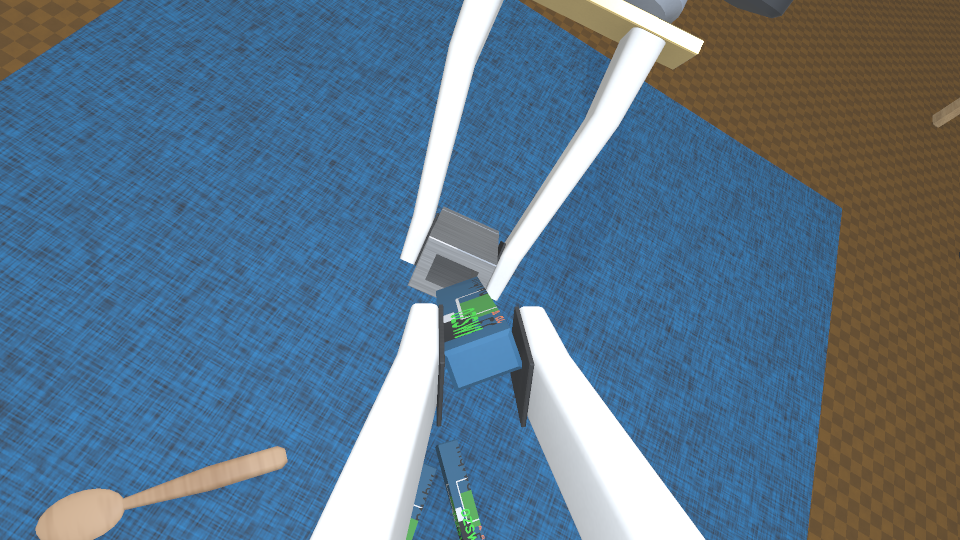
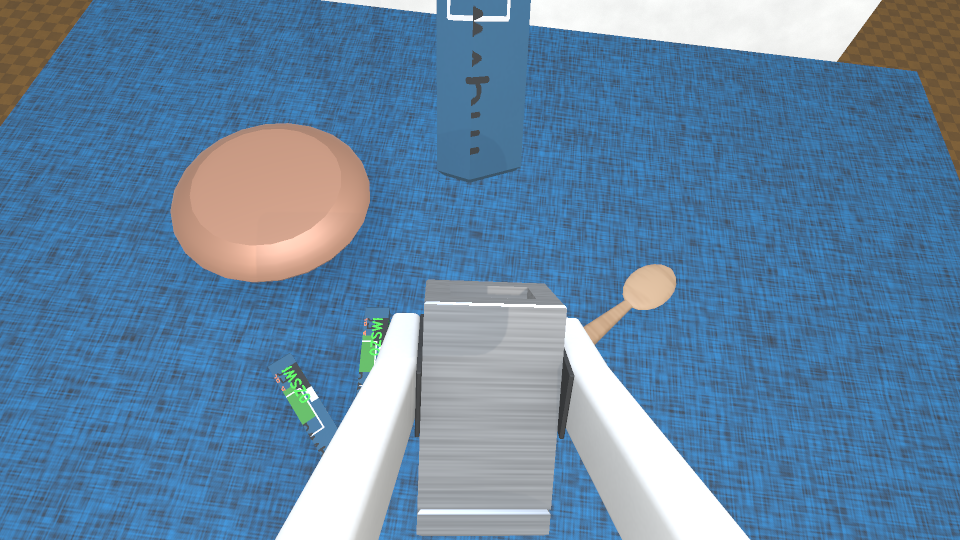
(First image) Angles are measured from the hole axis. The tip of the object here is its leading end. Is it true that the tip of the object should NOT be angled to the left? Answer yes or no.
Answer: yes
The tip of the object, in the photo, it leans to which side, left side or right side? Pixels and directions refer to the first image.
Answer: left
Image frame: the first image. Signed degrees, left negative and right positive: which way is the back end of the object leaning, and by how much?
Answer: +4.8°
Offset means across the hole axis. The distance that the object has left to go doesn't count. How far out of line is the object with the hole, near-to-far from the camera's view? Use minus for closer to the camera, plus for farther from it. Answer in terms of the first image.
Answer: -3.2 mm
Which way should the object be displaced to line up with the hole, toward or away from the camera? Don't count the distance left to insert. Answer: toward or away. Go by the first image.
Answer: away
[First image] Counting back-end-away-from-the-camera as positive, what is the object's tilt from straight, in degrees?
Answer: -13.7 degrees
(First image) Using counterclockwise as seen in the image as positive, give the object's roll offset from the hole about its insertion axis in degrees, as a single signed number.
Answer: 42.9
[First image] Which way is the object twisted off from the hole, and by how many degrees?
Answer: Counterclockwise, 42.9°
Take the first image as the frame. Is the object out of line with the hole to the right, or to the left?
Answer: right
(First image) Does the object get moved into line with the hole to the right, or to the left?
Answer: left
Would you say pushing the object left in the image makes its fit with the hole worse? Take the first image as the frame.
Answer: No
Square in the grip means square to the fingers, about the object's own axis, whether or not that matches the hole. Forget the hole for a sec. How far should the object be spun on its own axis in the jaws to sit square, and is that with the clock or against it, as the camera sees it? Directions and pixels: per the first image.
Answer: 21.6 degrees with the clock
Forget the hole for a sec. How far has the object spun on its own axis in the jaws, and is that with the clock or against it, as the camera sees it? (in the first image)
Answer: 21.6 degrees against the clock
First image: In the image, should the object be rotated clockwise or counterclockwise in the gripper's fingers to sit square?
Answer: clockwise
